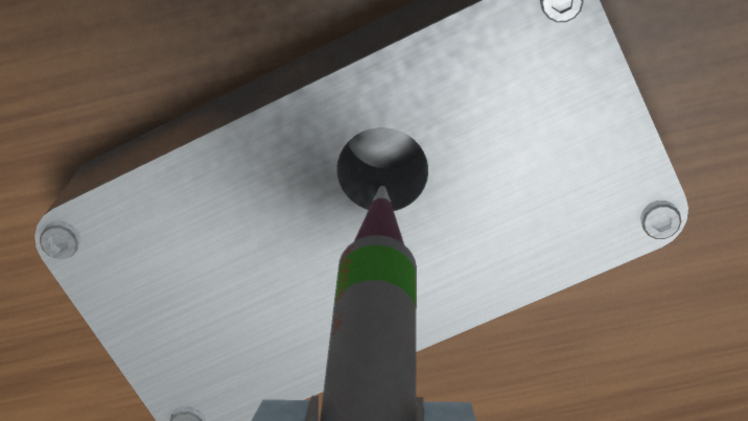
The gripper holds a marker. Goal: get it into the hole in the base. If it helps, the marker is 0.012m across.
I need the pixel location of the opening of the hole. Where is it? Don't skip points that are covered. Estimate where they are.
(382, 170)
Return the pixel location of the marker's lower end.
(382, 189)
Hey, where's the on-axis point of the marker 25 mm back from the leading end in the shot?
(377, 267)
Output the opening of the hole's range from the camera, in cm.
19.0 cm
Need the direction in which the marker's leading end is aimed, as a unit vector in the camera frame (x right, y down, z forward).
[0.00, -0.48, 0.88]
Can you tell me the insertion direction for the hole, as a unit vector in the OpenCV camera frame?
[0.01, -0.40, 0.92]
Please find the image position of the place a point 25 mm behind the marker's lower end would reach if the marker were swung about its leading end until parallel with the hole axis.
(376, 253)
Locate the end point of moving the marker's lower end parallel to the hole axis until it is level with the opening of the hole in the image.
(382, 186)
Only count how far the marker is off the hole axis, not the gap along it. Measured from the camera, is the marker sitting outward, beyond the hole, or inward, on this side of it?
Outward
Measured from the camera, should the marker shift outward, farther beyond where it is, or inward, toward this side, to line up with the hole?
Inward
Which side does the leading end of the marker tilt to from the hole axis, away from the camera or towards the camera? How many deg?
5 degrees towards
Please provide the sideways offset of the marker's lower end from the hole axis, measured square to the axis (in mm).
2.9
